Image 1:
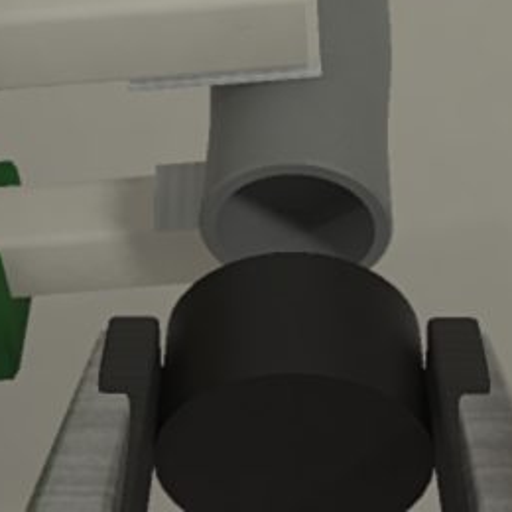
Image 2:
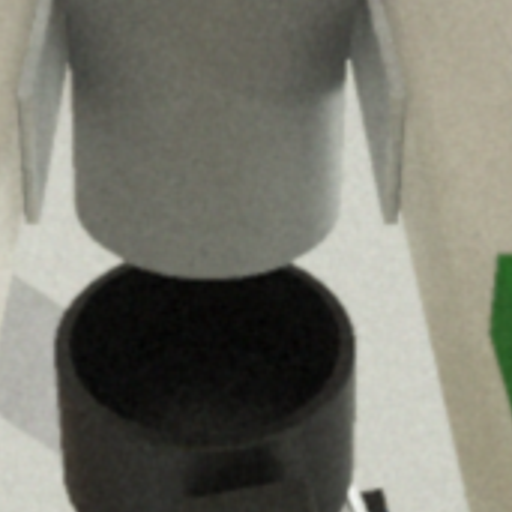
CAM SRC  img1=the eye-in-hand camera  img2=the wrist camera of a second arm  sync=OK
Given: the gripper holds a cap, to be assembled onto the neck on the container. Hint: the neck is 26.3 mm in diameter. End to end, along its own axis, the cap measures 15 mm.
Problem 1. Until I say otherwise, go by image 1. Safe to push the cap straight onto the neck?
Yes. It's lined up and straight, so guide it straight on.
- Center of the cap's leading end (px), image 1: (293, 338)
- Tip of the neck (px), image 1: (295, 230)
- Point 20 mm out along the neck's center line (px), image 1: (291, 371)
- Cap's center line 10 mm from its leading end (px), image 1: (293, 417)
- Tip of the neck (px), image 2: (206, 201)
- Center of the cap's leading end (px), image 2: (204, 334)
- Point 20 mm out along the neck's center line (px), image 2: (205, 371)
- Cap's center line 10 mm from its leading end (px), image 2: (206, 413)
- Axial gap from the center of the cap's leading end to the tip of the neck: 16 mm
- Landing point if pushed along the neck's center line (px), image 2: (205, 200)
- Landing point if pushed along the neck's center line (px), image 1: (296, 231)
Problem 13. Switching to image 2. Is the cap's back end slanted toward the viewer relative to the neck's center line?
No
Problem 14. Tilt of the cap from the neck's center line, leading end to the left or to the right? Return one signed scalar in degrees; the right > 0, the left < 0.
-2
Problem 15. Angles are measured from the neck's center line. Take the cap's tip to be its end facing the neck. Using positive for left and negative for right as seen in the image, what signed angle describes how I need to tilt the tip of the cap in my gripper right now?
-2°
